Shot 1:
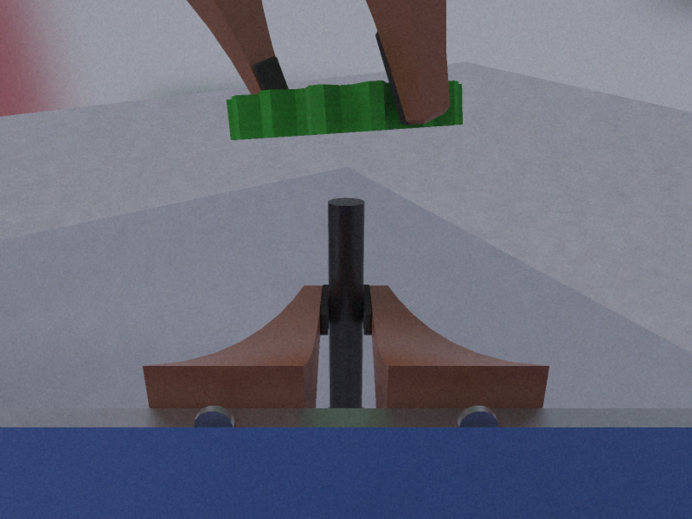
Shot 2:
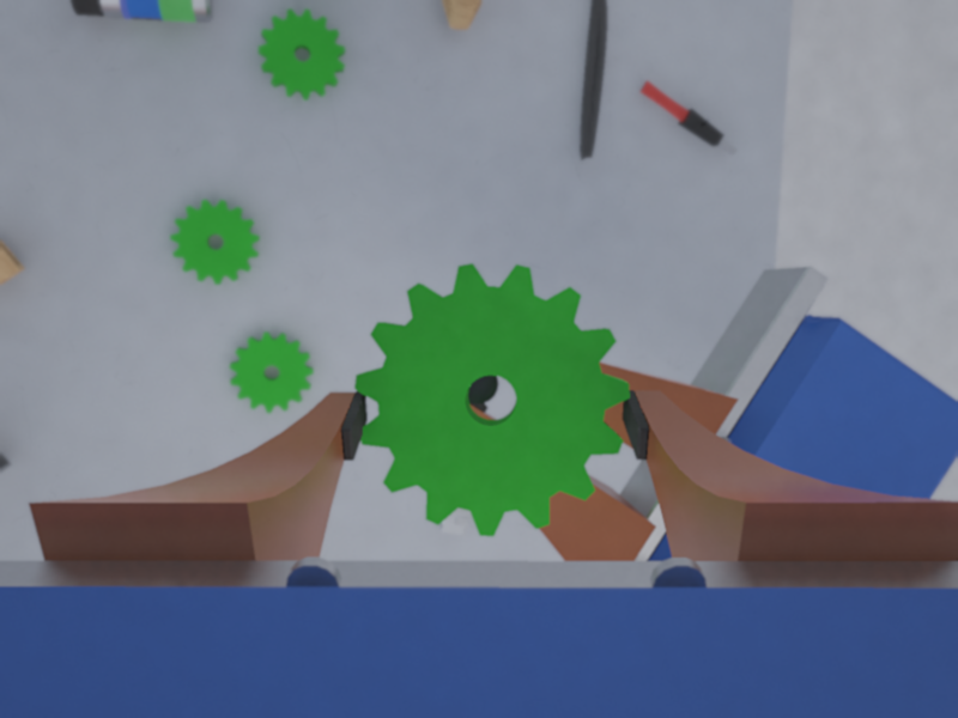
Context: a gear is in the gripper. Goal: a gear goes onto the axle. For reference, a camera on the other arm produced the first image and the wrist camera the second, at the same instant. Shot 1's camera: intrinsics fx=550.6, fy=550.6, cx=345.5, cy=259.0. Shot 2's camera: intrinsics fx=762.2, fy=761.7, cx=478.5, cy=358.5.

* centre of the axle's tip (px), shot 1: (346, 201)
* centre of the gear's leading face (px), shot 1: (346, 132)
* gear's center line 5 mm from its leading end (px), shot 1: (344, 107)
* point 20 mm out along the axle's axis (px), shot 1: (346, 105)
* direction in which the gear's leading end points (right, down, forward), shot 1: [0.07, 0.97, 0.22]
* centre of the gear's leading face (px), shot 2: (492, 395)
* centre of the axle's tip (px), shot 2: (478, 384)
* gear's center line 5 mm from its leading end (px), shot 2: (491, 398)
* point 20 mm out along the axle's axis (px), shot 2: (486, 393)
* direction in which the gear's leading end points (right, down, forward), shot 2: [0.05, -0.05, 1.00]
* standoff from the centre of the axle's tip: 14.8 mm
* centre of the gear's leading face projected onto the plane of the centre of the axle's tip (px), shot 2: (485, 388)
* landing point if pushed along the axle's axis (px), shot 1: (346, 203)
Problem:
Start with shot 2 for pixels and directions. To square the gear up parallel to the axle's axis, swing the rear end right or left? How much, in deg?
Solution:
right, 6.9 deg
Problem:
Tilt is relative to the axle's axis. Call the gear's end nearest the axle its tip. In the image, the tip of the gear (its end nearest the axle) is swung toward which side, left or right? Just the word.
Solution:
right
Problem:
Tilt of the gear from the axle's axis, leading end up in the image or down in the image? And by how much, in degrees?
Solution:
up, 0.2 deg
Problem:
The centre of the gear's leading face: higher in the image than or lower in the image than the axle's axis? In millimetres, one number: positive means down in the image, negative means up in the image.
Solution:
0.9
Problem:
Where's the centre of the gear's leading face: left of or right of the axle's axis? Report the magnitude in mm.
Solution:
right, 1.4 mm
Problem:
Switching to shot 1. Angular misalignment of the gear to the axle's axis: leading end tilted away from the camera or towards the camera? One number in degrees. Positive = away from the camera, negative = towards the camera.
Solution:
-5.8
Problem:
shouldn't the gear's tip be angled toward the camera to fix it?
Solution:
no
